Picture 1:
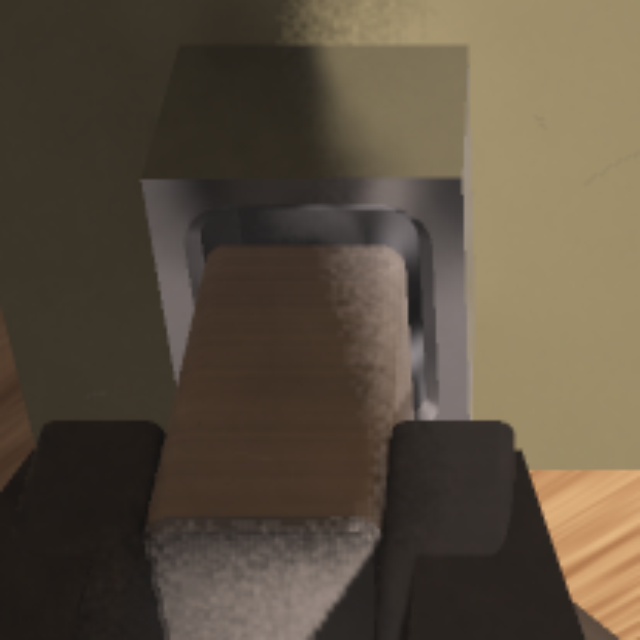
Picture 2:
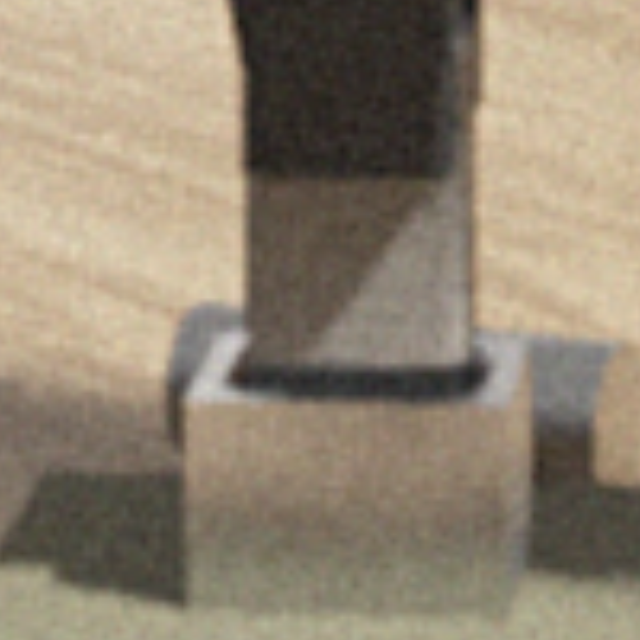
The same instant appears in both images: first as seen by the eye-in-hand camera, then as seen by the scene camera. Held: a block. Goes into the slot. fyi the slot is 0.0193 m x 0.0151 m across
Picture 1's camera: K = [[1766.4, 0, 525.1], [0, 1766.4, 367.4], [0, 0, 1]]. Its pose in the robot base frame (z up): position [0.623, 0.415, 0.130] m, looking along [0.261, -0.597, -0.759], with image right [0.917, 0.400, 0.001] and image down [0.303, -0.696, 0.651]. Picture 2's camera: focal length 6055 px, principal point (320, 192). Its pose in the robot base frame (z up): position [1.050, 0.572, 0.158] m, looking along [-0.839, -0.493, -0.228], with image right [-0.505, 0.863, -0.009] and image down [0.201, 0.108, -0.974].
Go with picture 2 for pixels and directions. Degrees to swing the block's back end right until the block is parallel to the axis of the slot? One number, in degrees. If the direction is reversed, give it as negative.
0
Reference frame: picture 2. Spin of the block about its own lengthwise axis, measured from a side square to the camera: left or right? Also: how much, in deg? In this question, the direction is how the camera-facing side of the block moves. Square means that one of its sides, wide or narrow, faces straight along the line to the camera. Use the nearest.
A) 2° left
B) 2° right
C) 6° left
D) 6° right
C
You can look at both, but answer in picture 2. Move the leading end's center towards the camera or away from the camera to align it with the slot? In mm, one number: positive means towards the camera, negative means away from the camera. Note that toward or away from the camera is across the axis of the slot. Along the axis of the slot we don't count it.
0.0
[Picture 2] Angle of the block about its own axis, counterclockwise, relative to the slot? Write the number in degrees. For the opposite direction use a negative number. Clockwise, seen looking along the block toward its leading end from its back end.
0
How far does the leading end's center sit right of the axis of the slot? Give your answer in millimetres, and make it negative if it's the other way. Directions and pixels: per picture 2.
0.1
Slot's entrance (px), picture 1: (316, 327)
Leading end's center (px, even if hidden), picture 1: (314, 341)
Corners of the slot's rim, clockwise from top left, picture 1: (194, 217), (416, 217), (427, 426), (225, 426)
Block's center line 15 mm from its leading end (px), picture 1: (293, 491)
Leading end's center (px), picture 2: (362, 348)
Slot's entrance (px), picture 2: (361, 369)
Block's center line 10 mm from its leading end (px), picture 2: (361, 227)
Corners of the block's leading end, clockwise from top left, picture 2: (269, 326), (472, 331), (457, 370), (250, 365)
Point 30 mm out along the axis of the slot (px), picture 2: (358, 4)
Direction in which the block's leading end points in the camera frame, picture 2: [0.01, 0.97, 0.23]
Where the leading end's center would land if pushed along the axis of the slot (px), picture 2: (362, 369)
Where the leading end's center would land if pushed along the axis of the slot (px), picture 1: (316, 325)
